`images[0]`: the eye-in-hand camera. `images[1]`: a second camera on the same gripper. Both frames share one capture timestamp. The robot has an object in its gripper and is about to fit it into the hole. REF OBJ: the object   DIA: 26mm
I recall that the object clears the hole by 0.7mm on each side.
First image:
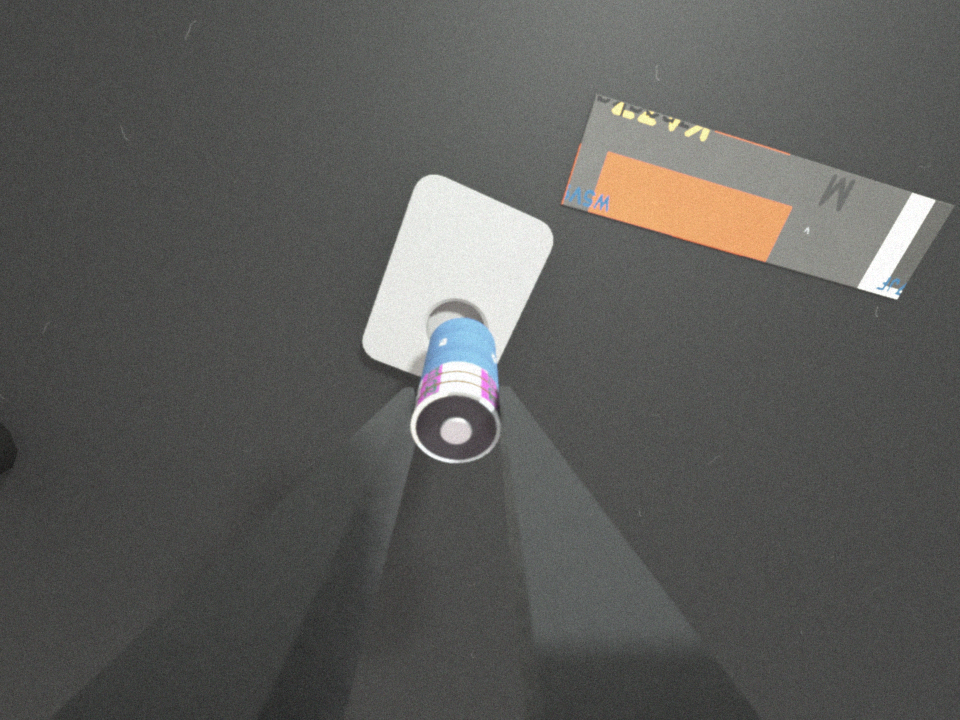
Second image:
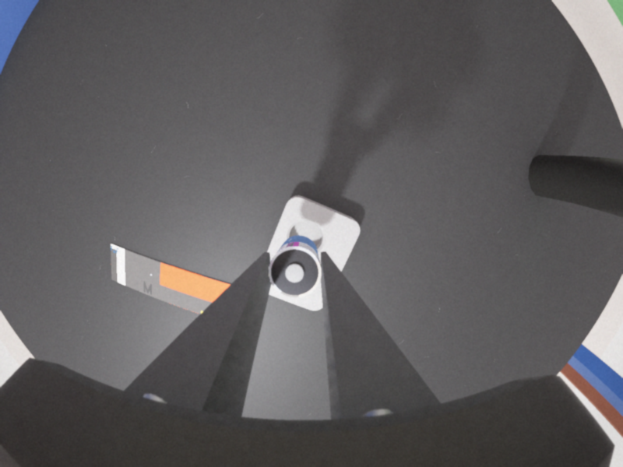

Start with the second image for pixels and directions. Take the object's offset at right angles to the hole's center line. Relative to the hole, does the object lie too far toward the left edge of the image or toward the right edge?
It lies too far toward the left edge.
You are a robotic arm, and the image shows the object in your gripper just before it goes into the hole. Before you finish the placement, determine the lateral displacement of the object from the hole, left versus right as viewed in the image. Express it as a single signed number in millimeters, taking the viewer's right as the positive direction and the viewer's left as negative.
-4.2 mm
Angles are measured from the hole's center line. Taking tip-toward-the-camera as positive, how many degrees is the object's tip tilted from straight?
-8 degrees
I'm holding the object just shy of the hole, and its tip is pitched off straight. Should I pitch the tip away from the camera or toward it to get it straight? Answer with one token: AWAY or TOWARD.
TOWARD
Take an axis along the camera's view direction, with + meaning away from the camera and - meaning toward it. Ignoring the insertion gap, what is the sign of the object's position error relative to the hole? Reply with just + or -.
+
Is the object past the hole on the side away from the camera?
Yes
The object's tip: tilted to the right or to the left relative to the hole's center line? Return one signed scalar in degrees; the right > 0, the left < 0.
1
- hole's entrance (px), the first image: (455, 331)
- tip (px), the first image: (462, 347)
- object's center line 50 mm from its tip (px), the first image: (456, 429)
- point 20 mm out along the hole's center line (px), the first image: (452, 346)
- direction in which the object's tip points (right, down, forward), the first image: [0.00, -0.48, 0.88]
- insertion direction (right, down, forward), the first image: [0.00, -0.36, 0.93]
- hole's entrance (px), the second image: (306, 237)
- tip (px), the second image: (298, 254)
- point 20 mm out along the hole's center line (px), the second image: (305, 244)
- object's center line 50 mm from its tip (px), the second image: (294, 272)
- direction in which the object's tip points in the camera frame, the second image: [0.00, -0.10, 1.00]
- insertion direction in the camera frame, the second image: [0.00, -0.23, 0.97]
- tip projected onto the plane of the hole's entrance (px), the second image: (300, 241)
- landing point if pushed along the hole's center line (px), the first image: (464, 324)
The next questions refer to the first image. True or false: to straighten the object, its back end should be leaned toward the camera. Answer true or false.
true
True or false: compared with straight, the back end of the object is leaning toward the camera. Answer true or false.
false
